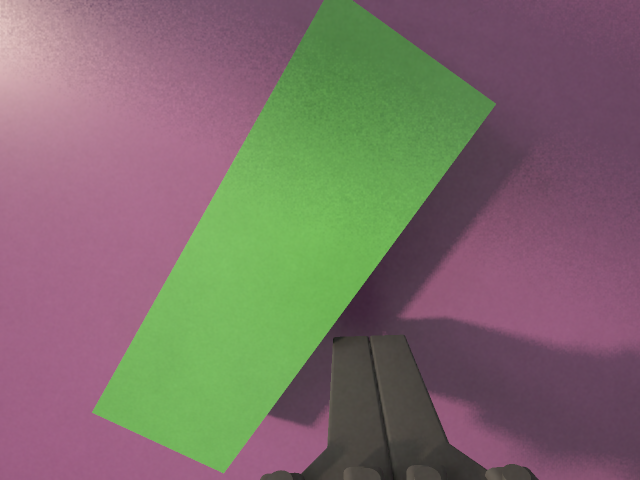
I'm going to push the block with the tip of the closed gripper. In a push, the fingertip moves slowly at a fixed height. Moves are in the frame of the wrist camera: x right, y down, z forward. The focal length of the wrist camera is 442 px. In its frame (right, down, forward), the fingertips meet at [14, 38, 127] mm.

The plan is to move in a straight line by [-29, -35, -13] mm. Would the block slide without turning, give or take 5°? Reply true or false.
true

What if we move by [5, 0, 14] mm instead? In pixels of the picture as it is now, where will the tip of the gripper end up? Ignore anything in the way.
[378, 358]

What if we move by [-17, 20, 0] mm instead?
[310, 439]

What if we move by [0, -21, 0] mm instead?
[369, 296]
